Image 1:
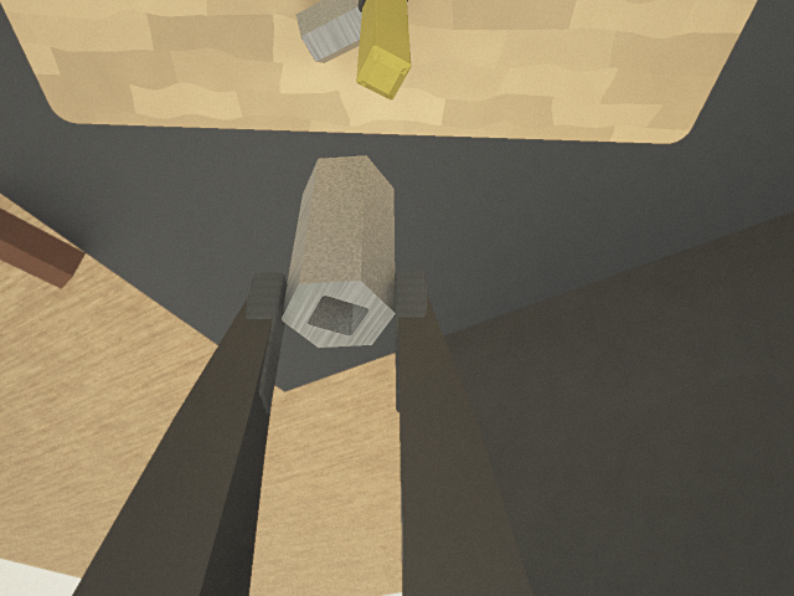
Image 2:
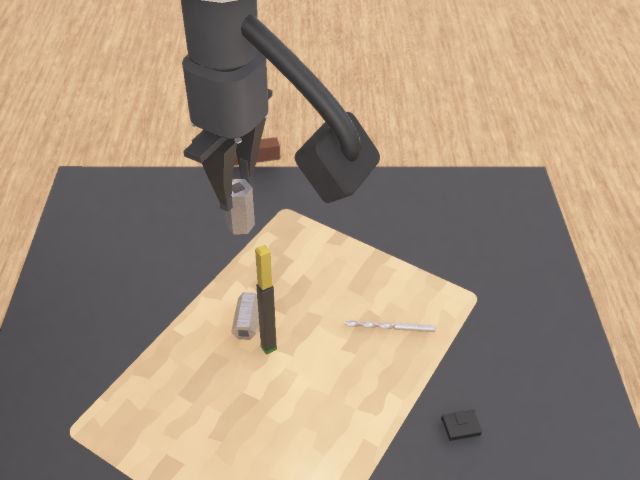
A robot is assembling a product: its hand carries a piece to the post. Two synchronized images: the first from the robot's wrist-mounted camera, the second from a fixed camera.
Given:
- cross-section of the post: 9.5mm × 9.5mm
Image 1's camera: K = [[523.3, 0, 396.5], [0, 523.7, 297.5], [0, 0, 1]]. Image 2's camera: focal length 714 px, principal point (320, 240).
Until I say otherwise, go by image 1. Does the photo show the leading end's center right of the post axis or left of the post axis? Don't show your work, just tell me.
left
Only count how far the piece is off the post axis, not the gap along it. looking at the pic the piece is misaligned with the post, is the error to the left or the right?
to the left
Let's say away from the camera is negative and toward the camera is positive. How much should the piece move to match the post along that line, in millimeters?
+28 mm
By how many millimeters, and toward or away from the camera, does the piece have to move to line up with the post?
28 mm toward the camera.
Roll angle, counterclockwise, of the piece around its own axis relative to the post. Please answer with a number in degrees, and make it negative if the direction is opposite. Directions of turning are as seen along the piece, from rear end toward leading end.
2
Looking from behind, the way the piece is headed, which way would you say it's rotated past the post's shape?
Counterclockwise.
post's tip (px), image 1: (383, 78)
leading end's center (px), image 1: (348, 190)
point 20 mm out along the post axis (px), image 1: (382, 126)
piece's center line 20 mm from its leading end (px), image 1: (343, 244)
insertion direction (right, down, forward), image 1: [-0.01, -0.75, 0.66]
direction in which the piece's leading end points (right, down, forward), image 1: [-0.01, -0.75, 0.66]
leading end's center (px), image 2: (240, 225)
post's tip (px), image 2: (262, 248)
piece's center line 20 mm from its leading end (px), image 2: (238, 207)
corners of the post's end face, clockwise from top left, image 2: (256, 247), (264, 243), (269, 249), (260, 253)
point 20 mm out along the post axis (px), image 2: (261, 231)
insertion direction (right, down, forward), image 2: [-0.02, 0.69, 0.72]
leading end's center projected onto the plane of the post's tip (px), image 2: (240, 229)
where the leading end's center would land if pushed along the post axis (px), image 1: (348, 180)
